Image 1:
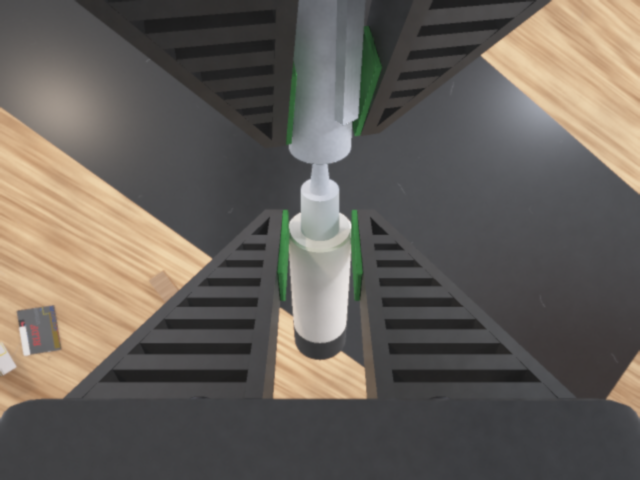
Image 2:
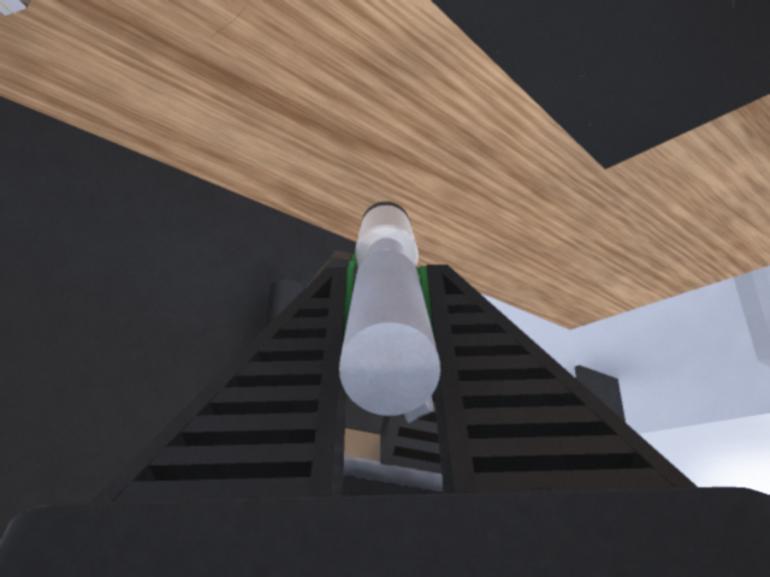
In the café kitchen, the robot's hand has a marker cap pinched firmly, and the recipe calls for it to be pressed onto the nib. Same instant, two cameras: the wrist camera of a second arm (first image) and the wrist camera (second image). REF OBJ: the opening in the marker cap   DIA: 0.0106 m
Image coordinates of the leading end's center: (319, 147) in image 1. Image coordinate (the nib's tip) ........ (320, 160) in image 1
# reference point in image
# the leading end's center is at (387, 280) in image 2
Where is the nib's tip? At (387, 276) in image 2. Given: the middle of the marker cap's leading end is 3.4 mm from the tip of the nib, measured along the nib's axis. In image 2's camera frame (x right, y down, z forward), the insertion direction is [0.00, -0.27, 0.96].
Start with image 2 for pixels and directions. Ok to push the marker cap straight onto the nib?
Yes. It's lined up and straight, so push it straight on.
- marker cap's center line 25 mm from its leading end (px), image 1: (319, 33)
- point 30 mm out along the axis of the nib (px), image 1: (320, 24)
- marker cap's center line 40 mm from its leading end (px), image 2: (389, 344)
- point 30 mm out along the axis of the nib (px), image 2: (388, 318)
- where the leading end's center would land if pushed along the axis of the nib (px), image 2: (387, 276)
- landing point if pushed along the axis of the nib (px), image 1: (319, 159)
